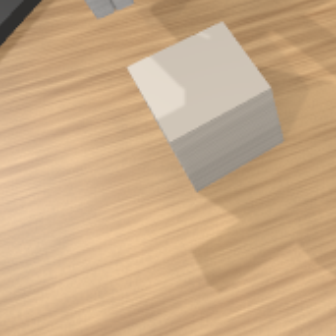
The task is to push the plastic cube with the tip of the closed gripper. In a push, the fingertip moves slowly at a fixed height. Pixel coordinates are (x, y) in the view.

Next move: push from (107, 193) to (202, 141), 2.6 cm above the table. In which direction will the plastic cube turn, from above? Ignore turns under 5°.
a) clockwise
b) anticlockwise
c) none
b
